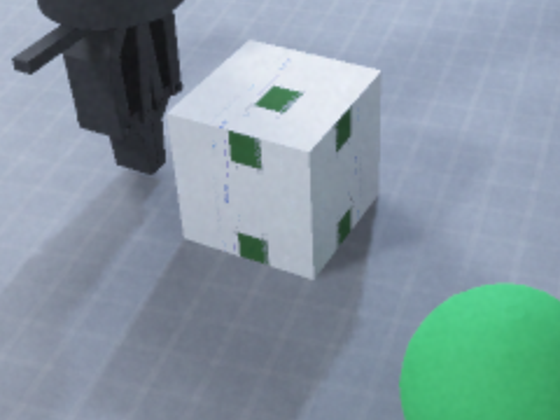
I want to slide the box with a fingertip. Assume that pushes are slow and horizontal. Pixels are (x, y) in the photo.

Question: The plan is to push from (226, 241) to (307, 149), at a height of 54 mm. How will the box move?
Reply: It slides, and turns counterclockwise by about 15° (seen from above).
